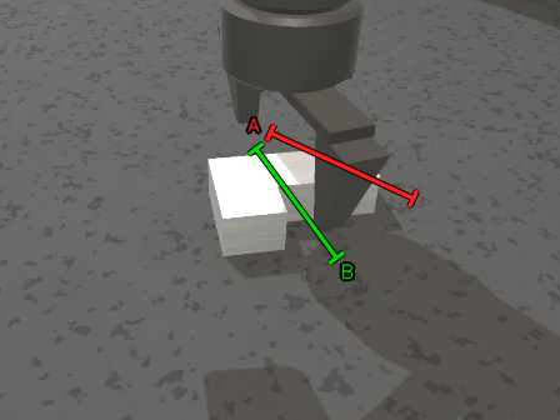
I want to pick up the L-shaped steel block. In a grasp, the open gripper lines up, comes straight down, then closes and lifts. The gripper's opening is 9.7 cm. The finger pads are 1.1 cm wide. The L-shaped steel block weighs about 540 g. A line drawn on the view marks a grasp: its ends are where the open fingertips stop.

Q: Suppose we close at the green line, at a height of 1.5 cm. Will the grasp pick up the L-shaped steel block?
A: Yes.
